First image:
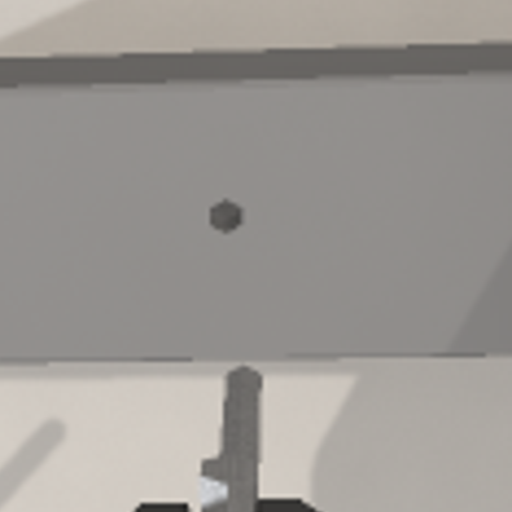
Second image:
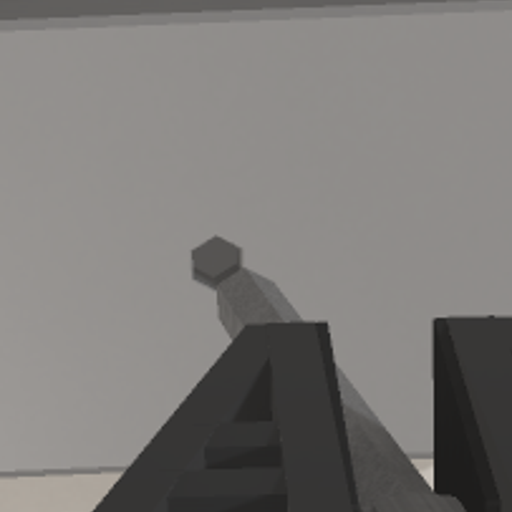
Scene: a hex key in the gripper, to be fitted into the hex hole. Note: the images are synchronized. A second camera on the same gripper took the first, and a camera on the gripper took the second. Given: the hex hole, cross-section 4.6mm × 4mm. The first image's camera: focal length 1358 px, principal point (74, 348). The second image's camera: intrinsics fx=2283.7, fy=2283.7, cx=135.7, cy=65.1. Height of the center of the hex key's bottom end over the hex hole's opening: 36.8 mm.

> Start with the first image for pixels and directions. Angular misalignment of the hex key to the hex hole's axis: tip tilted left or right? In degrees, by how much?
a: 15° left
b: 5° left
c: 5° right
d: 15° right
c
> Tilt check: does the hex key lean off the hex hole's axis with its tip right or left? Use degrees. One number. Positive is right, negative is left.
5
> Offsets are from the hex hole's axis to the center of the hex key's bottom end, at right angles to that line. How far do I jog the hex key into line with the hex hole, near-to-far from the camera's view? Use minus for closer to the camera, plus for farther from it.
-6.1 mm
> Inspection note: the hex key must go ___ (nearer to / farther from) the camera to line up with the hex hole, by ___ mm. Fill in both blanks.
Nearer to, 6.1 mm
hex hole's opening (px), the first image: (226, 217)
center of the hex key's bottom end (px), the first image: (244, 382)
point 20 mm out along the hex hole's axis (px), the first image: (234, 271)
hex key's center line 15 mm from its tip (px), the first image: (240, 449)
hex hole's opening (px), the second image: (217, 264)
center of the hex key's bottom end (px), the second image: (245, 298)
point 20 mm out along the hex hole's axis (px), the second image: (234, 325)
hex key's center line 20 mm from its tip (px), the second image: (299, 378)
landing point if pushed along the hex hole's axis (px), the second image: (211, 190)
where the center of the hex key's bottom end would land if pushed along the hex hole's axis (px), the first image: (228, 261)
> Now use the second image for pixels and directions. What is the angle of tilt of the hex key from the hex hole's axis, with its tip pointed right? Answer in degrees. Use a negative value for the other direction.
-5
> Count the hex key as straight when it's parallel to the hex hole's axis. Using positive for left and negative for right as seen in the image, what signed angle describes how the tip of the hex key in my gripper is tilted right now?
5°
